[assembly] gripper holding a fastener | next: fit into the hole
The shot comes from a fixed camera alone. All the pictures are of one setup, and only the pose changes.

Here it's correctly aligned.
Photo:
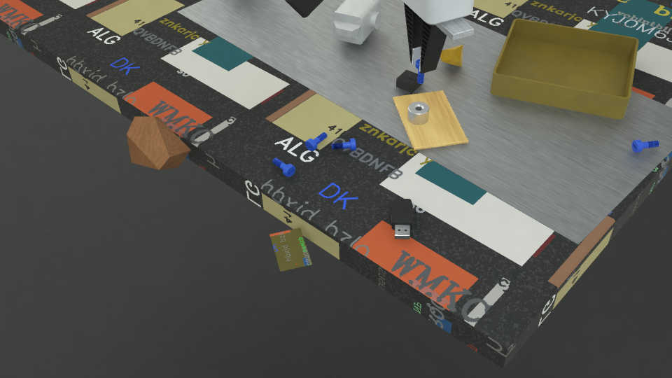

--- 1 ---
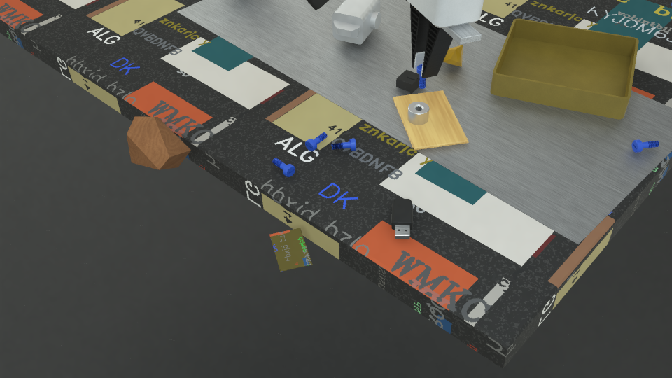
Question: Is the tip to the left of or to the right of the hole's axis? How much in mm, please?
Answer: 2.0 mm right
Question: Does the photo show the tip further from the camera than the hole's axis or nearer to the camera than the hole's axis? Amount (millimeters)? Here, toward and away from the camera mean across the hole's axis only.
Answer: 0.7 mm nearer

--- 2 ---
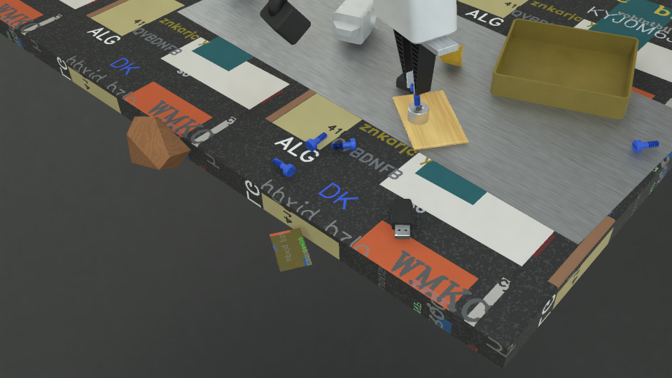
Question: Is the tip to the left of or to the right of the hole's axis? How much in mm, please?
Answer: 1.5 mm left
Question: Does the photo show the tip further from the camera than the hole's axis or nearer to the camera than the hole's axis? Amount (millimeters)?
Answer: 1.2 mm further

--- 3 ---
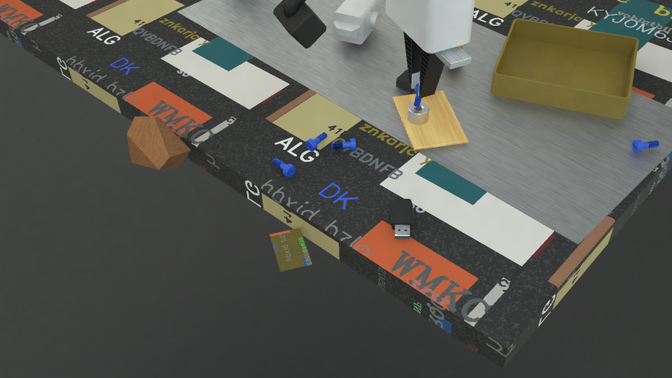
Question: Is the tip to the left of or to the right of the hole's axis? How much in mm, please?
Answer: 2.2 mm left
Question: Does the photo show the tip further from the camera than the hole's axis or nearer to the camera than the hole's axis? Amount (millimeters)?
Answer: 1.3 mm nearer

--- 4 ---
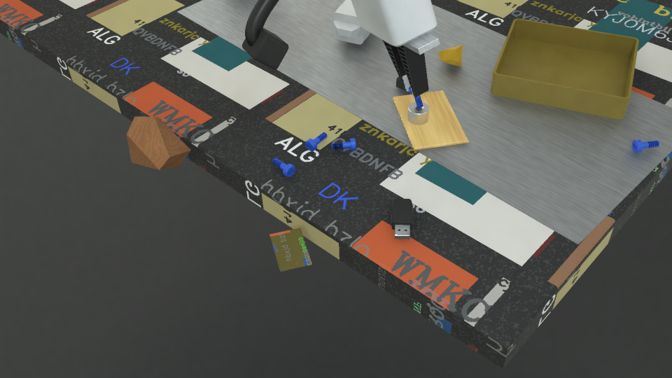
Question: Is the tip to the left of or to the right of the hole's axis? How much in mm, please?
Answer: 1.4 mm right
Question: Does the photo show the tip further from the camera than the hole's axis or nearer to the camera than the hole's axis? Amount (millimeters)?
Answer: 0.2 mm nearer

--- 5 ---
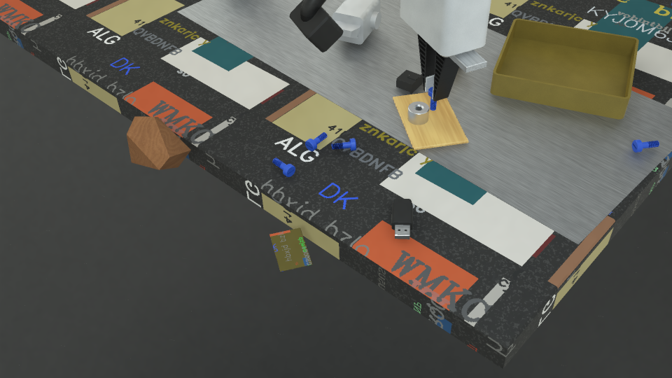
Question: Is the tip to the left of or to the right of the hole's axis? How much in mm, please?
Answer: 13.4 mm right
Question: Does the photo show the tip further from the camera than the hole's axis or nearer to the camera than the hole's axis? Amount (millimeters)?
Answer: 0.9 mm nearer

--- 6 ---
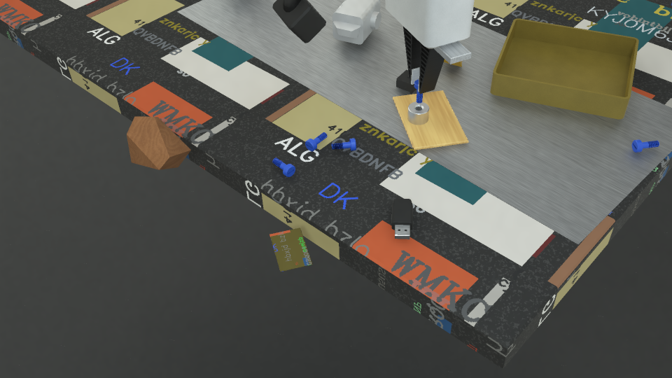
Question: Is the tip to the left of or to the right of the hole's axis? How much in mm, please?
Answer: 0.1 mm right
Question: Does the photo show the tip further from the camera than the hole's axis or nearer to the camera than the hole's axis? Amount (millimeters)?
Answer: 0.0 mm

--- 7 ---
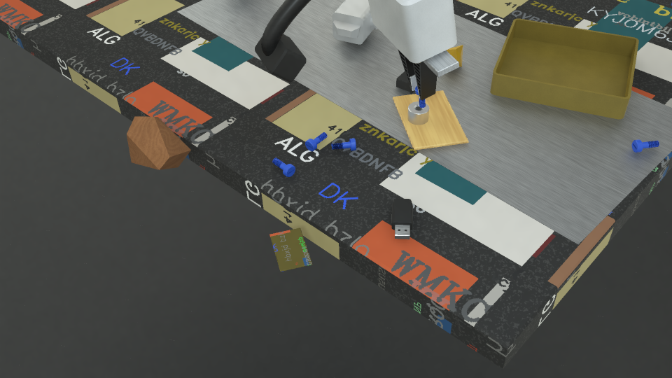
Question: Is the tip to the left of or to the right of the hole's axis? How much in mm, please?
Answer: 3.4 mm right
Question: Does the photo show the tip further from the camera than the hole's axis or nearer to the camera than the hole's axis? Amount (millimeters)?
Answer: 3.8 mm nearer
